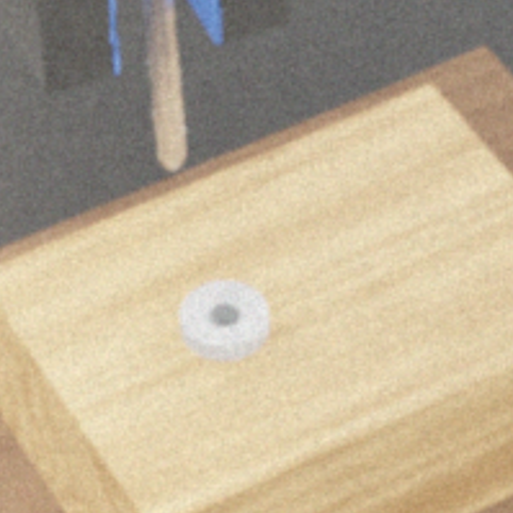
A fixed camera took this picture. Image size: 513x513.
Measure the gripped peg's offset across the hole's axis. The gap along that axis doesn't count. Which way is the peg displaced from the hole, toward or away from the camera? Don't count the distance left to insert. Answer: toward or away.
toward
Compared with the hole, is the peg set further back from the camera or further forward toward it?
Further forward
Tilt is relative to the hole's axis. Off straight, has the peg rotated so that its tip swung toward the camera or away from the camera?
Away from the camera
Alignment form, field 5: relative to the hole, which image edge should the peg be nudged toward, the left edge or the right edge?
Right edge
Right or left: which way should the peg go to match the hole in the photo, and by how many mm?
Right, 6.1 mm
